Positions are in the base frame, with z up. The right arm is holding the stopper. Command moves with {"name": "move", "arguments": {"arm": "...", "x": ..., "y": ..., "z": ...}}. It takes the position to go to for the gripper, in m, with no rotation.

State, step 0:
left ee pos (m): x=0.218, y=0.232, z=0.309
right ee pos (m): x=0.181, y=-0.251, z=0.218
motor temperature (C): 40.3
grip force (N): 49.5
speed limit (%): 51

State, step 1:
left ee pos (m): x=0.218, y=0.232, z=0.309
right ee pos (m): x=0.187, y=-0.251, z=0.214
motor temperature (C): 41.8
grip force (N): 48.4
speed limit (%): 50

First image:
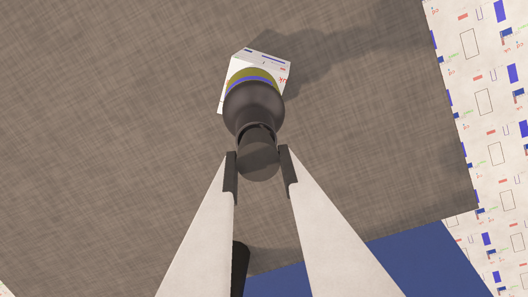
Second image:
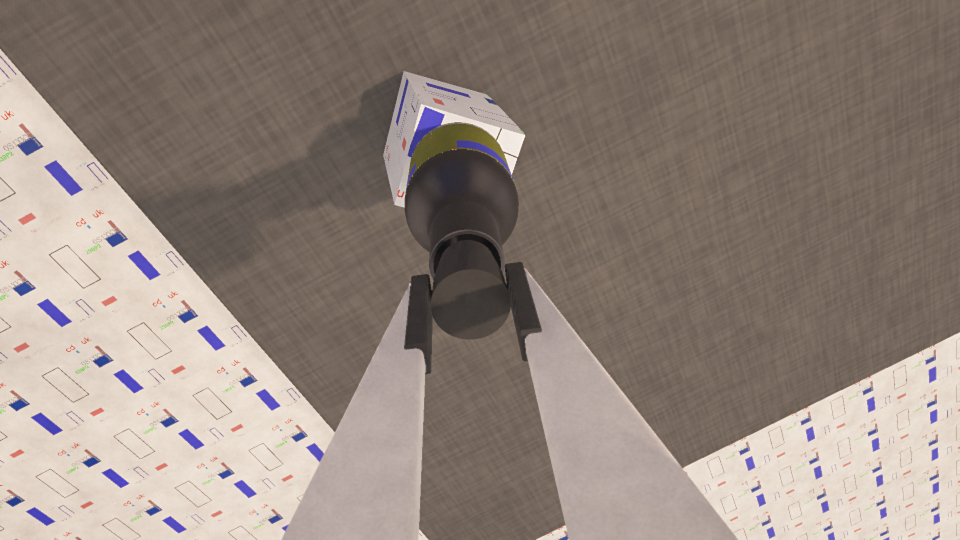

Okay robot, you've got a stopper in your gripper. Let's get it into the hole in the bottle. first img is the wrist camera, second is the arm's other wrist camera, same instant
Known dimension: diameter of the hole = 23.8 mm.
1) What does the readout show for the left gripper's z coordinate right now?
0.309
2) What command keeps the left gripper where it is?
{"name": "move", "arguments": {"arm": "left", "x": 0.218, "y": 0.232, "z": 0.309}}
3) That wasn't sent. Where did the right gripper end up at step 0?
x=0.181, y=-0.251, z=0.218
